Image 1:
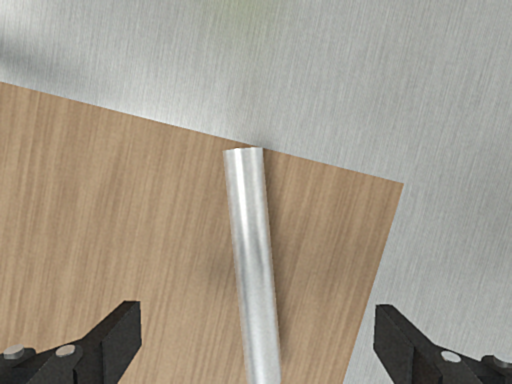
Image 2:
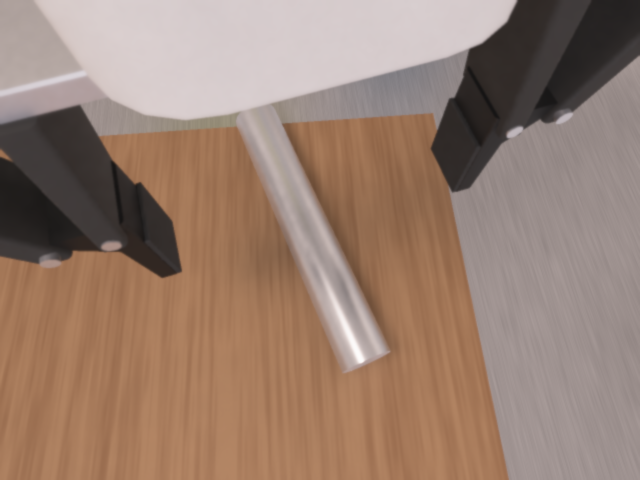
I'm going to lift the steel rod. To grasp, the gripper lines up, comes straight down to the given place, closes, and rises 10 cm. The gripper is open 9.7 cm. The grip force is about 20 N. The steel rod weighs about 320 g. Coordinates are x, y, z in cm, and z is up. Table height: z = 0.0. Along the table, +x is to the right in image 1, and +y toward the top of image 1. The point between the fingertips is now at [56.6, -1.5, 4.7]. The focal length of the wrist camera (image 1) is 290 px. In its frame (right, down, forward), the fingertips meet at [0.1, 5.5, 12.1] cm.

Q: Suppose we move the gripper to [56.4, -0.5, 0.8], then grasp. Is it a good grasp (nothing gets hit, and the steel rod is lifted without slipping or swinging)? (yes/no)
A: yes

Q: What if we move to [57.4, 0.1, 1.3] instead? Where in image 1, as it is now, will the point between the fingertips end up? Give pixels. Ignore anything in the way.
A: [271, 261]

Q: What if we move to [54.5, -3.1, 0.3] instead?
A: [220, 308]

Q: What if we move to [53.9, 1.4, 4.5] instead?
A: [191, 256]

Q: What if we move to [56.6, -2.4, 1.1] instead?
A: [257, 303]

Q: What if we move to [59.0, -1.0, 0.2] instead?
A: [299, 273]
